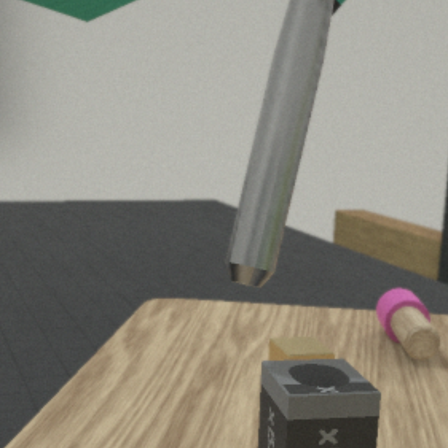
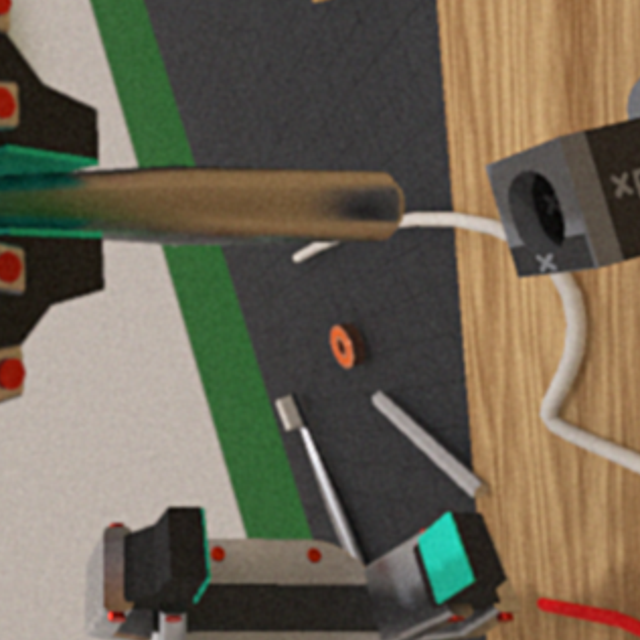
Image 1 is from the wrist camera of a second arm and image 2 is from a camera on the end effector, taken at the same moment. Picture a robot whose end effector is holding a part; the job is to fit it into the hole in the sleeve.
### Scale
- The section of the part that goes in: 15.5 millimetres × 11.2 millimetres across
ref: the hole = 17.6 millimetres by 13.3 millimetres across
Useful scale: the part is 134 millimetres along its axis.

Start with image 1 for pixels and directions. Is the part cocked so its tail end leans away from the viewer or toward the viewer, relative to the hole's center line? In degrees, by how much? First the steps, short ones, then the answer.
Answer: If it were straight, the part would be seen about 78° from end-on
It's seen about 91° from end-on
Its tail end leans 91 - 78 = 13° away from the viewer, so its leading end points toward the viewer
Answer: Away, 13°
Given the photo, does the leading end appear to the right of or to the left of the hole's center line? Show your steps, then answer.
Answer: Leading end at (245, 284), hole at (318, 375)
Gap along the axis ≈ 20.0 mm
Pushed straight in, it lands at (242, 365)
Its miss has a component of 76.6 px to the left
Scale that way ≈ 4.21 px/mm
Offset = 76.6 / 4.21 = 18.2 mm
Answer: Left
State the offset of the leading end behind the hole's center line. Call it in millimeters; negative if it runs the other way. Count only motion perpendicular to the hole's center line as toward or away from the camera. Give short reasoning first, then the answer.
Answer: Image 1: leading end at (245, 284), hole at (318, 375)
Image 2: leading end at (393, 206), hole at (535, 213)
Let g be the gap along the axis, d the offset away from image 1's camera, and s the offset to the right in image 1
s ≈ -18.2 mm
In image 1 it looks 20.2 mm out along the axis: 0.95 g + 0.31 d + 0.01 s = 20.2
In image 2 it looks -9.3 mm across the axis (down is positive): -0.96 d + 0.27 s = -9.3
Solving: g = 20.0 mm, d = 4.6 mm
Answer: 4.6
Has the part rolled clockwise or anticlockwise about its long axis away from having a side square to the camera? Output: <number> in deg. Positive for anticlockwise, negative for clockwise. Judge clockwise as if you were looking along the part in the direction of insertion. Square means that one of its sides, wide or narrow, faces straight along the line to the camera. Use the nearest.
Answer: 8
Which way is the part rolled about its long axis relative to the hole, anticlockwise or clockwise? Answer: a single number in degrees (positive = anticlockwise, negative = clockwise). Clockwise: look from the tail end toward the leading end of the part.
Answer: -5
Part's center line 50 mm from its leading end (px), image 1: (294, 75)
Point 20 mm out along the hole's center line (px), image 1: (323, 292)
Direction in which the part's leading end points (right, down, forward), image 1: [-0.23, 0.97, 0.04]
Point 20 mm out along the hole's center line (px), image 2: (448, 235)
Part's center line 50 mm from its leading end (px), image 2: (190, 205)
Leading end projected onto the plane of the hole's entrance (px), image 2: (471, 187)
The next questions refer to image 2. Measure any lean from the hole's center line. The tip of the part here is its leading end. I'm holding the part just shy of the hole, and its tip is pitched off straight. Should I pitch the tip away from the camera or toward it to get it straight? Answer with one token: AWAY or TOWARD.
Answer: TOWARD
